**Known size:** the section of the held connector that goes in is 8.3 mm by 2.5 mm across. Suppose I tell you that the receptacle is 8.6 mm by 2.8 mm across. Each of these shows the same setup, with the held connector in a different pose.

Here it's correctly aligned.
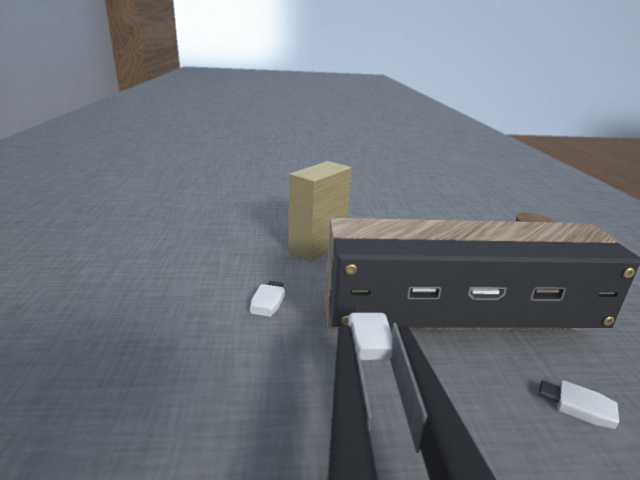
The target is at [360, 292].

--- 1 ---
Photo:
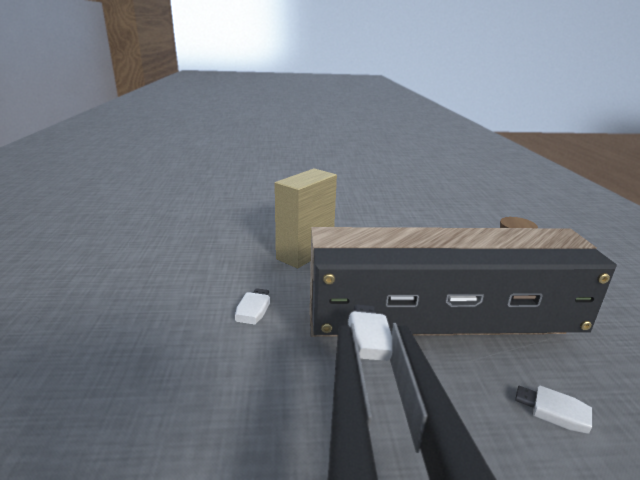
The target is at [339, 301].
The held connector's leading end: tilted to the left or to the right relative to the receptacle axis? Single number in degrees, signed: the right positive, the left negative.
0
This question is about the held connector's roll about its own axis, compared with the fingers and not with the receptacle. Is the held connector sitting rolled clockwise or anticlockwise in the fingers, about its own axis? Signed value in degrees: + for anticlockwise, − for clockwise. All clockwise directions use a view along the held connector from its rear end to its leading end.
-7
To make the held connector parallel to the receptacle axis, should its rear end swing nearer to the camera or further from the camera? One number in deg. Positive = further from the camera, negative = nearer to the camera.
0
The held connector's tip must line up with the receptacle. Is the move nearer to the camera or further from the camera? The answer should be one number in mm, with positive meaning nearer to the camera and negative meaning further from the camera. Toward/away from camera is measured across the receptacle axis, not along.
-3.4
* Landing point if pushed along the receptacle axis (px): [360, 290]

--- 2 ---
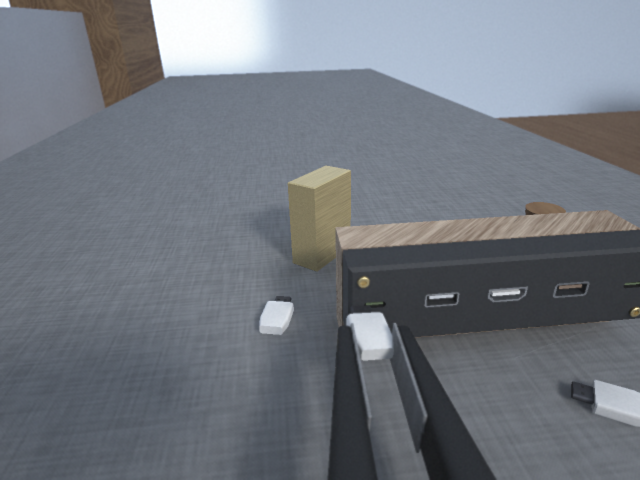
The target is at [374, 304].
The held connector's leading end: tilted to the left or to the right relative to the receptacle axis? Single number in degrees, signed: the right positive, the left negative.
-3
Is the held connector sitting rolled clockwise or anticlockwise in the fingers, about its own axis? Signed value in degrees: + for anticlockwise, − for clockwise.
0
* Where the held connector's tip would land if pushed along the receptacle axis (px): [360, 307]

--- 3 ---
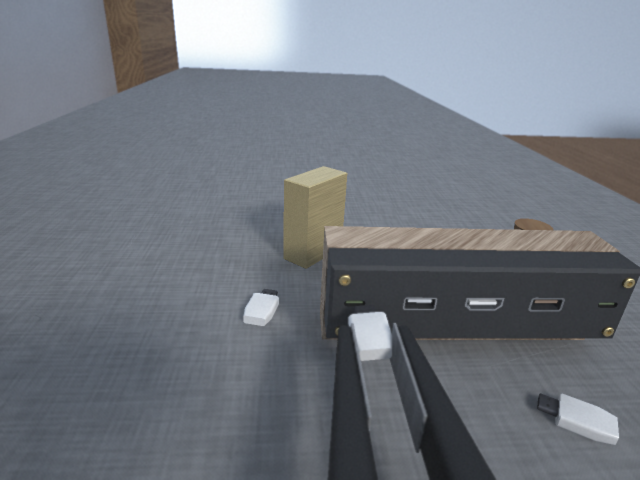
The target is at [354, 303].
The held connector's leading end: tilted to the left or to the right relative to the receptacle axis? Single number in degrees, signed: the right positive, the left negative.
0
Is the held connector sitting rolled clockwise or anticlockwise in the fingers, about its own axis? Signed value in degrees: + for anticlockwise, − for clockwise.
6
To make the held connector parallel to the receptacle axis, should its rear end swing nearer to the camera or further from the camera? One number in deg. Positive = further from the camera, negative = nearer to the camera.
0
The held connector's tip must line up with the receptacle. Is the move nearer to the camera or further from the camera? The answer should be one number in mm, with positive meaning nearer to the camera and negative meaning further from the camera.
-1.2
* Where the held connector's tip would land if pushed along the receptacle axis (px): [362, 299]
